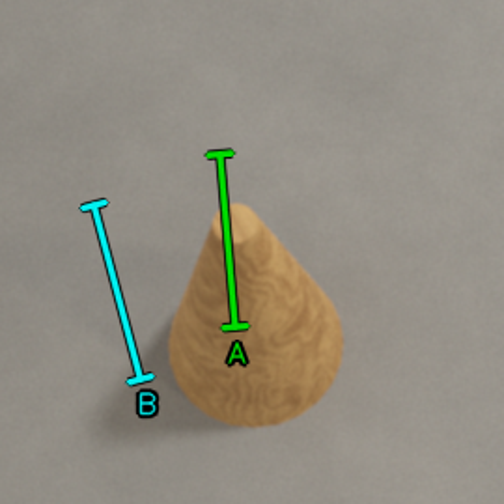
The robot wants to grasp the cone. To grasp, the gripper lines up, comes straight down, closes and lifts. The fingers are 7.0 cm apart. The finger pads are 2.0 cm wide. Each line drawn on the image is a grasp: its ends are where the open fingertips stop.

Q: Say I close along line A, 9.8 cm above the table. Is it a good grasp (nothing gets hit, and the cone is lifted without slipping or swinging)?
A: Yes.
